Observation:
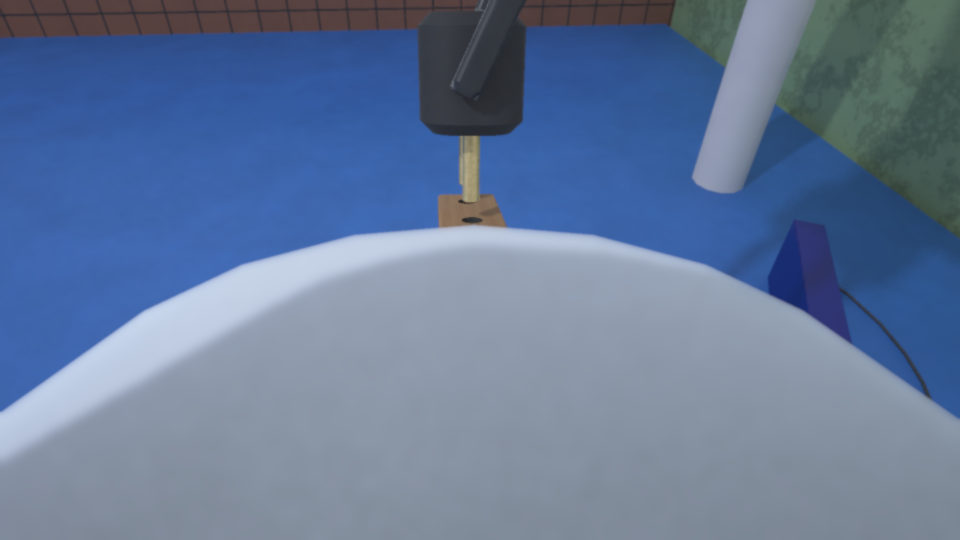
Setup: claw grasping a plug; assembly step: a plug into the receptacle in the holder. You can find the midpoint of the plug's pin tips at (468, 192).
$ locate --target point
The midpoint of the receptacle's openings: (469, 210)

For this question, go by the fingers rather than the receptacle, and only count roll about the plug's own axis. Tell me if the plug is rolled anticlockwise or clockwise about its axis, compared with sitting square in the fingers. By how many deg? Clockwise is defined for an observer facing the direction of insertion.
0 deg
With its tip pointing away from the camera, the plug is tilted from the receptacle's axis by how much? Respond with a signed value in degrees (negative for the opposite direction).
0
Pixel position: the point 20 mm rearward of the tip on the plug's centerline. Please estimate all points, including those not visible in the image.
(468, 118)
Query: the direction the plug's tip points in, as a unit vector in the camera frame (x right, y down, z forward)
[-0.01, 0.93, 0.36]
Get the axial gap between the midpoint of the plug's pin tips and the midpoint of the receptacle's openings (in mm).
5 mm
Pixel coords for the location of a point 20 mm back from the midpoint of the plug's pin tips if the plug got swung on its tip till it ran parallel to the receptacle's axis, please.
(468, 118)
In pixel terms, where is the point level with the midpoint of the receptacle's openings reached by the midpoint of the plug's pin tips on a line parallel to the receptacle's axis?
(468, 209)
